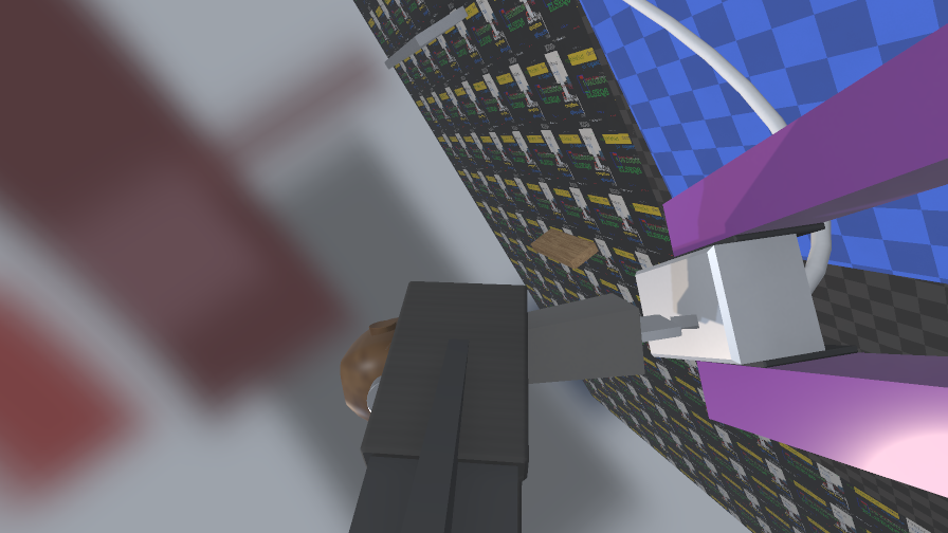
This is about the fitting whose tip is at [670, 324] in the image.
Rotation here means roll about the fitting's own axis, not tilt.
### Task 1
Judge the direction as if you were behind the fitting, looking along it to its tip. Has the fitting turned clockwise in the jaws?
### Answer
No
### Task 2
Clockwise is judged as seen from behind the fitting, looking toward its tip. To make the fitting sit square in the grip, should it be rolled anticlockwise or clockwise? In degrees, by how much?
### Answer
Clockwise, 30.7°
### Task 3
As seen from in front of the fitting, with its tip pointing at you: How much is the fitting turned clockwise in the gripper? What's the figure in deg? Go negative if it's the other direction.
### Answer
30.7
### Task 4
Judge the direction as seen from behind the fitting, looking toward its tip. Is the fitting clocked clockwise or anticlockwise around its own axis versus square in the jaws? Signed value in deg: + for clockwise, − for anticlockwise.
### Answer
-30.7
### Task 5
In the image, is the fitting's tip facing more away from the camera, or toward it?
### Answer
Away
